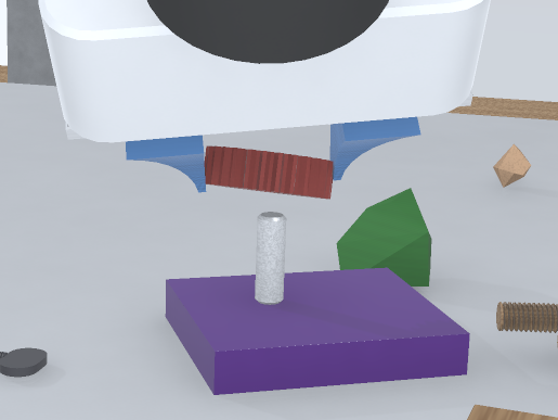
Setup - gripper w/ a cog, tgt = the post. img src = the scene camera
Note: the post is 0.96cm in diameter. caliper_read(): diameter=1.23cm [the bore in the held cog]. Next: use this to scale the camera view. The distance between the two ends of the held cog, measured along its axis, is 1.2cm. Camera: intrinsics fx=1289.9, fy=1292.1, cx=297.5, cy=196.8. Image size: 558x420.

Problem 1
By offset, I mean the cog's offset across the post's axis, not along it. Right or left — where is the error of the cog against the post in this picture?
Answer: Left
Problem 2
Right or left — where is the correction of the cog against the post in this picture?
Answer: Right
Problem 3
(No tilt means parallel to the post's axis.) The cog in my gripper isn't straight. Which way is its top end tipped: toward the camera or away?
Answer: Away from the camera.
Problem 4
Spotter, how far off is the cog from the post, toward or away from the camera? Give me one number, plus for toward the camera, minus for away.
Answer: -4.4 mm
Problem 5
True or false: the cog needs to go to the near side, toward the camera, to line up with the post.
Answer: True
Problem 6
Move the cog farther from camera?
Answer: No
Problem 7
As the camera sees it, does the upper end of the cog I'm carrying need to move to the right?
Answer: No
